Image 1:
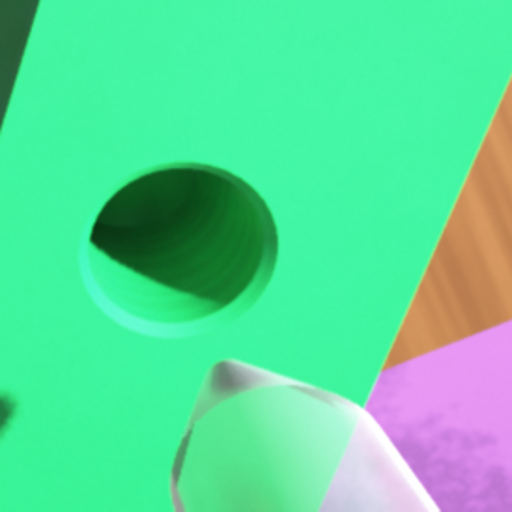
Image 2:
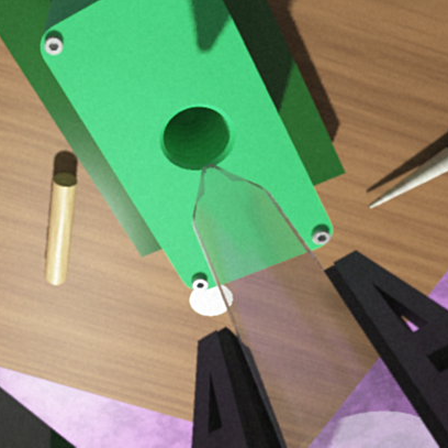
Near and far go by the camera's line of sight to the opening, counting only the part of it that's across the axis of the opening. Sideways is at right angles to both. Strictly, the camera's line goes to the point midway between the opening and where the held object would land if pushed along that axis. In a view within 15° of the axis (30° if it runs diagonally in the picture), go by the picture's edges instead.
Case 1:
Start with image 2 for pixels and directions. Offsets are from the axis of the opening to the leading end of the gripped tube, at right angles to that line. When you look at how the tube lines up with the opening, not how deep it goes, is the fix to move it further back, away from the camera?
Yes
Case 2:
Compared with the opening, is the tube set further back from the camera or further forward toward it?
Further forward
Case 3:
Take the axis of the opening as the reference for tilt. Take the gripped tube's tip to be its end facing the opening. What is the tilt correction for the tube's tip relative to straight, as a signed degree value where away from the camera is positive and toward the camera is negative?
+2°
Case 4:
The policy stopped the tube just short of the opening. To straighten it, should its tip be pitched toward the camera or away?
Its tip should be pitched away from the camera.
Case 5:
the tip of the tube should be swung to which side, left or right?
right
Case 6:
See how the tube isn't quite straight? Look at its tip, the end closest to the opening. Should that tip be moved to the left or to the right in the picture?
Right
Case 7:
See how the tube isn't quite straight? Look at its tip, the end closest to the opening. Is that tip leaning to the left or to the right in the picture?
Left
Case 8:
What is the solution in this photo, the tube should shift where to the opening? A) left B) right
B
